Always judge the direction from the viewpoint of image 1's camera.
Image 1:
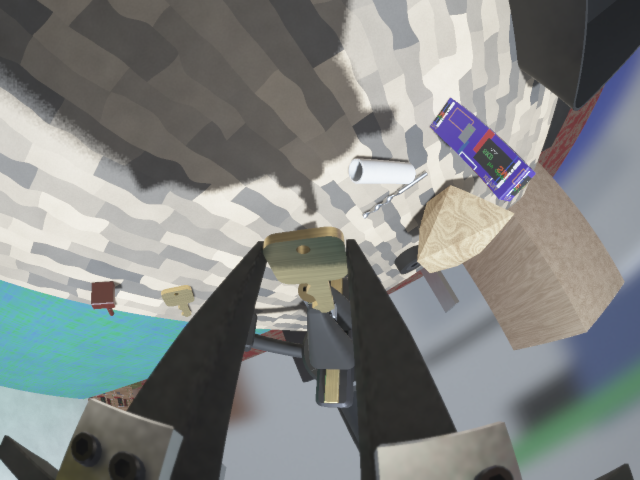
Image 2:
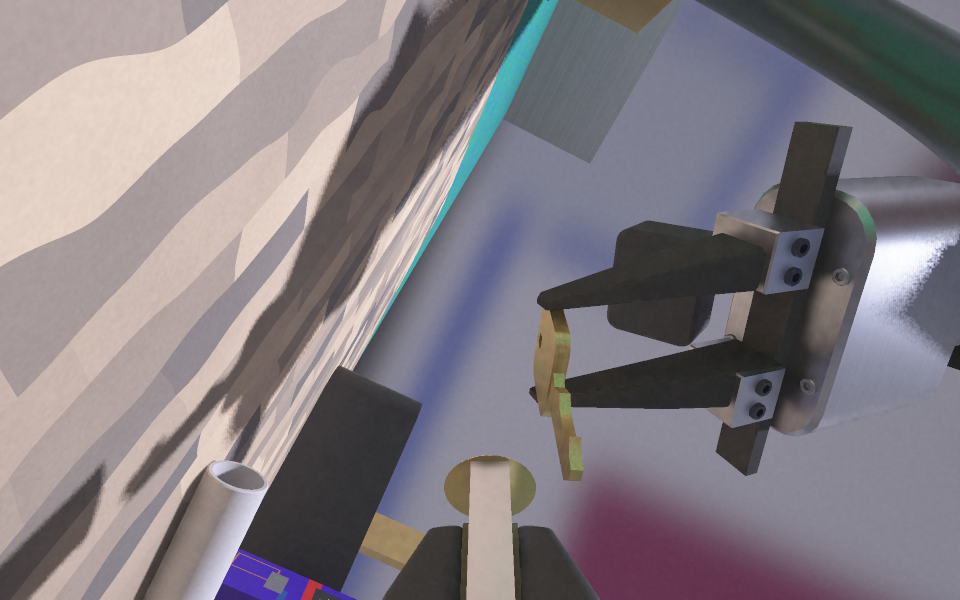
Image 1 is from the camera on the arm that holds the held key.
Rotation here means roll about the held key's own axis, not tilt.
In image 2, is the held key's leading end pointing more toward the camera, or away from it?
Toward
